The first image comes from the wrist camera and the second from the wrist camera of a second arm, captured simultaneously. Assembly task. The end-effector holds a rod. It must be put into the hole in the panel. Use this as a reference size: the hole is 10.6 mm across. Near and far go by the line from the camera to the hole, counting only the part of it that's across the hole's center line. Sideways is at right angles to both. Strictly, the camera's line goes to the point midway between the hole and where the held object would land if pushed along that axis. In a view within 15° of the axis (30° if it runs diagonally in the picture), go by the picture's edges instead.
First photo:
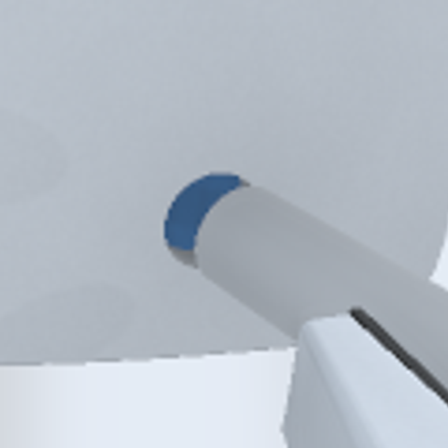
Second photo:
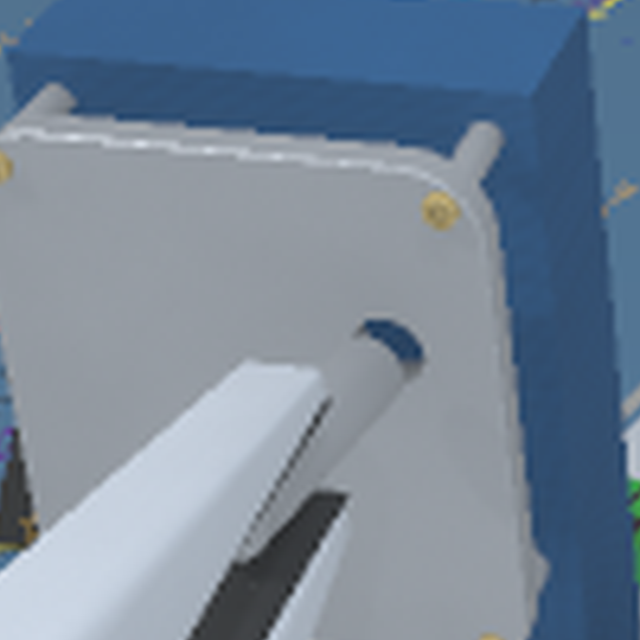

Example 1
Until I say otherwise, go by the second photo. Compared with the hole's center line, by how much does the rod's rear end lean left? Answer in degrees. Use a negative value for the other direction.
6.6
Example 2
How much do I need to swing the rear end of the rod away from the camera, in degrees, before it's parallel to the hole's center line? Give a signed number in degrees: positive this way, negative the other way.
10.9
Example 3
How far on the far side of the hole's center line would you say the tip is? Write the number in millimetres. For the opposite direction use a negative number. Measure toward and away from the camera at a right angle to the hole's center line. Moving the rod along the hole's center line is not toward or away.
0
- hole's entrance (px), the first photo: (213, 221)
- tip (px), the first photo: (239, 235)
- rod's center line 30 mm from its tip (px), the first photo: (442, 363)
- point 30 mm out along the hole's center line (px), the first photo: (337, 354)
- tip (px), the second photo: (366, 373)
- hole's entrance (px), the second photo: (387, 352)
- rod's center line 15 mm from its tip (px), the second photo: (321, 420)
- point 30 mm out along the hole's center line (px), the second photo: (301, 494)
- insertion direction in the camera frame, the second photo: [0.29, -0.38, 0.88]
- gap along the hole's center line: 6 mm
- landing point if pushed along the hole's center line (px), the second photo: (382, 348)
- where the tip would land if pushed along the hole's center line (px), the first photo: (219, 214)
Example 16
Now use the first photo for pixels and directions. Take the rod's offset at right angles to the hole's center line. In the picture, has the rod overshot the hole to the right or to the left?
It has overshot to the right.
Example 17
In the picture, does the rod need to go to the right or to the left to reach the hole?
It needs to go to the left.
